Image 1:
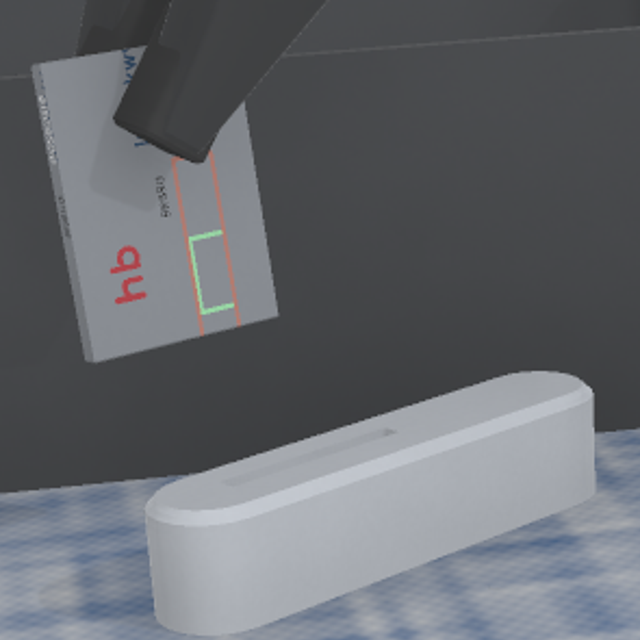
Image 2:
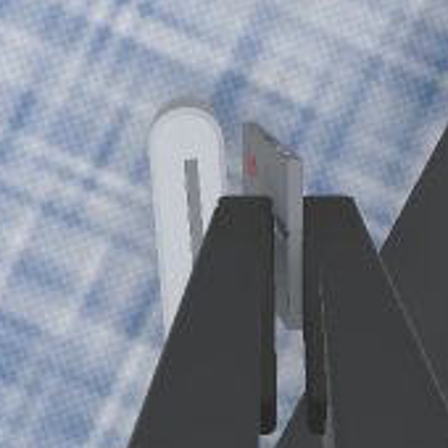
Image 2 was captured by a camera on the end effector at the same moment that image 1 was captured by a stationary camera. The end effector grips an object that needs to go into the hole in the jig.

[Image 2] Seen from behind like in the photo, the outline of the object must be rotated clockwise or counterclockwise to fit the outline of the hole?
counterclockwise
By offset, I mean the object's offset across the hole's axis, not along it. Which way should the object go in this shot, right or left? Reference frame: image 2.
It should go left.
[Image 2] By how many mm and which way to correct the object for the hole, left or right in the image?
10 mm left
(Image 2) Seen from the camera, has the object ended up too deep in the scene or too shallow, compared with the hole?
Too shallow
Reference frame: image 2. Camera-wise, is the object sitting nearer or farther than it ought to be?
nearer
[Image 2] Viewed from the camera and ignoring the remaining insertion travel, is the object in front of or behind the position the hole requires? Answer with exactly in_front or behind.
in_front
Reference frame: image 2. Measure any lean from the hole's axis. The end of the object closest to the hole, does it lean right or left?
It leans left.
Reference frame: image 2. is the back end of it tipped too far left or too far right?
right
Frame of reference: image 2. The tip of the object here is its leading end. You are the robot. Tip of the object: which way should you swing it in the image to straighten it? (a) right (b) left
a
